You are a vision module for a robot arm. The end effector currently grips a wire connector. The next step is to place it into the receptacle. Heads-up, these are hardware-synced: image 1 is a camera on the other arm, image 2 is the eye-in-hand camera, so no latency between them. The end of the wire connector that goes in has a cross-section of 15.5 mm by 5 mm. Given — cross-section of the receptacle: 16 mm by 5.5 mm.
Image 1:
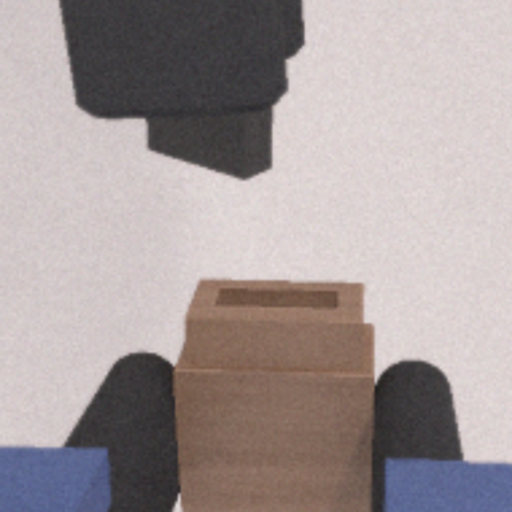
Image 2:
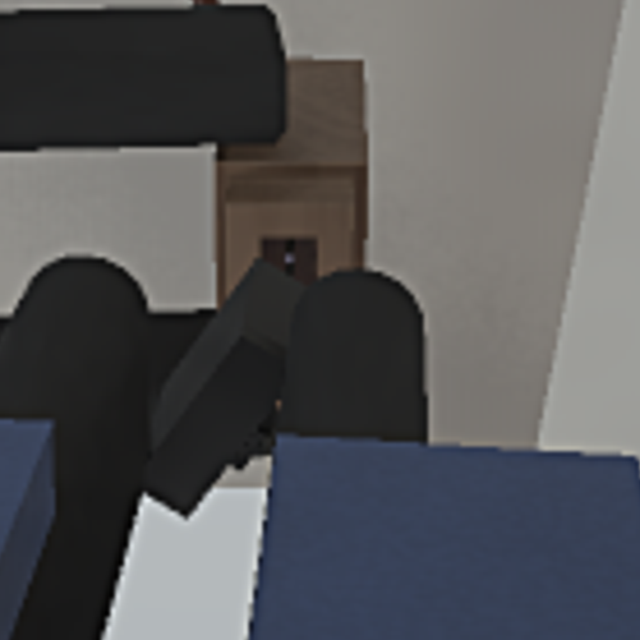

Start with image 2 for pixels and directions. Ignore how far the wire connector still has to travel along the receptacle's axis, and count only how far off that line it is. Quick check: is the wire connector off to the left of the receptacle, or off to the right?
It's off to the left.

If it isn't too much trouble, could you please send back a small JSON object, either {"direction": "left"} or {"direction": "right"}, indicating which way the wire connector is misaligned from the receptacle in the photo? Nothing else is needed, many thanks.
{"direction": "left"}

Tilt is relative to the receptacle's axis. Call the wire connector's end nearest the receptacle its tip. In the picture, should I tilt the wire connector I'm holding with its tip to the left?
Yes

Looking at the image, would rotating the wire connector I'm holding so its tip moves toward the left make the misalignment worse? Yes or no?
No

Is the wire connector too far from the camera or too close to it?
Too close to the camera, by 7 mm.

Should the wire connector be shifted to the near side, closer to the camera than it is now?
No

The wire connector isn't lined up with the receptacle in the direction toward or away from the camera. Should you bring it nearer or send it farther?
Farther

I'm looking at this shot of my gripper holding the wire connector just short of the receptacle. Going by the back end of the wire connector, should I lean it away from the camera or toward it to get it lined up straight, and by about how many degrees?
Toward the camera, 2°

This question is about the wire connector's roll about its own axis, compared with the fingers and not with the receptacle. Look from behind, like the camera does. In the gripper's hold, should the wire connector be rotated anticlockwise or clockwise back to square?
It should be rotated anticlockwise by 31 degrees.

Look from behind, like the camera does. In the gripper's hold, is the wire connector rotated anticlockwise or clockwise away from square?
It's rotated clockwise by 31 degrees.

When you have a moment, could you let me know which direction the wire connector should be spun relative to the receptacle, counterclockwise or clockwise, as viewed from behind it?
Counterclockwise

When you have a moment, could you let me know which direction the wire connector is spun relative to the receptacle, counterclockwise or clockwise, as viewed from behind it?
Clockwise

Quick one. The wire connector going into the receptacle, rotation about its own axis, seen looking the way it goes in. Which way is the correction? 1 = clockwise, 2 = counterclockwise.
2
